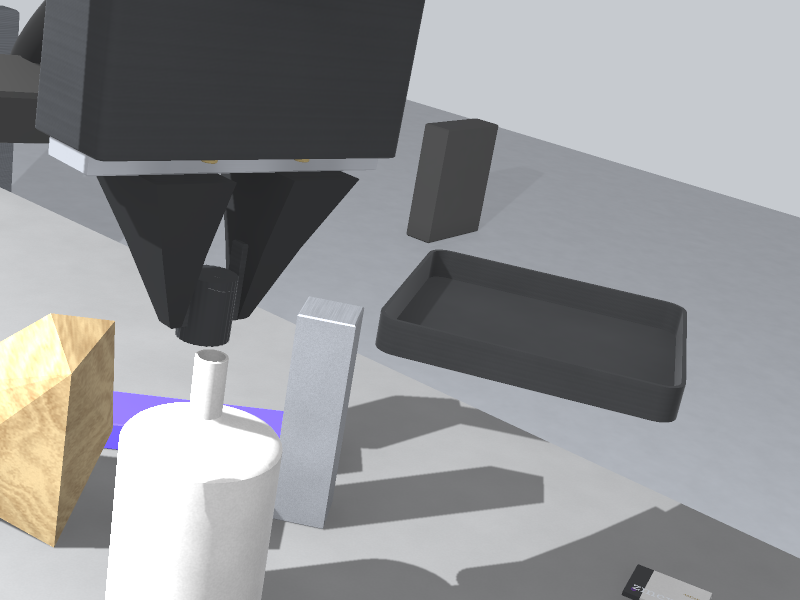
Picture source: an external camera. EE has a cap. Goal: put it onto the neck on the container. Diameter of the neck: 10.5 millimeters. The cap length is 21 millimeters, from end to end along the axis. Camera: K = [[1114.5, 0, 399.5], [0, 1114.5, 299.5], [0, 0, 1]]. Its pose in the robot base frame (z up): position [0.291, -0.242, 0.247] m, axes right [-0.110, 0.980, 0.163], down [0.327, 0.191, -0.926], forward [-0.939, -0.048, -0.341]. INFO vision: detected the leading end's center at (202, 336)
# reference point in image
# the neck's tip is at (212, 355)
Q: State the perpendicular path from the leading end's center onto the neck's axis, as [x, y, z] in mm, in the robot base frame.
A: [3.4, 4.6, 0.0]
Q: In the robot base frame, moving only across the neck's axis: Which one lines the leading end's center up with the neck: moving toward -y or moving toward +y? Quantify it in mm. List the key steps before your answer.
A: Move to the right ≈ 3.7 mm, along [-0.23, 0.97, 0.00]
Move away from the viewer ≈ -4.4 mm, along [-0.97, -0.23, 0.00]
y: 3.7 × 0.97 + -4.4 × -0.23 = 4.6 mm
So: +y, 4.6 mm
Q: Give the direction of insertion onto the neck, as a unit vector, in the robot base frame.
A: [0.00, 0.00, -1.00]
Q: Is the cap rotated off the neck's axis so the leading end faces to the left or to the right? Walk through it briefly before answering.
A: Leading end at (202, 336)
20 mm back along its center line: (211, 276)
If it were straight, that would be at (209, 276)
The difference has a component of 1.9 px to the right
At about 3.29 px/mm, that's 1.9 / 3.29 = 0.6 mm
Its top leans asin(0.6 / 20) = 2° that way, so its leading end points to the left
So: Left
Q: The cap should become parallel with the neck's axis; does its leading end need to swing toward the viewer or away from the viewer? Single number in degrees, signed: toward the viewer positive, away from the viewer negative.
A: -2
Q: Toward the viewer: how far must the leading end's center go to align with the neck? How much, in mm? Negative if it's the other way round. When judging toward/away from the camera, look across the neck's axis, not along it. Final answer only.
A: 4.4
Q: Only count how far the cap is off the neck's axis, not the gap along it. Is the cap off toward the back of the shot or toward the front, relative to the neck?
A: Toward the back
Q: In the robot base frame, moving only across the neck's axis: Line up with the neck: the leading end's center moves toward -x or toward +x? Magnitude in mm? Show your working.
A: Move to the right ≈ 3.7 mm, along [-0.23, 0.97, 0.00]
Move away from the viewer ≈ -4.4 mm, along [-0.97, -0.23, 0.00]
x: 3.7 × -0.23 + -4.4 × -0.97 = 3.4 mm
So: +x, 3.4 mm
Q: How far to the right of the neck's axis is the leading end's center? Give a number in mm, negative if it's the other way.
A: -3.7
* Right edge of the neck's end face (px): (228, 357)
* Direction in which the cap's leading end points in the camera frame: [-0.19, 0.93, 0.31]
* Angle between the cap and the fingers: 0 degrees
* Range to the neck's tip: 35.3 cm
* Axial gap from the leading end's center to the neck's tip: 4.5 mm
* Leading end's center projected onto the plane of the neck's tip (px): (200, 349)
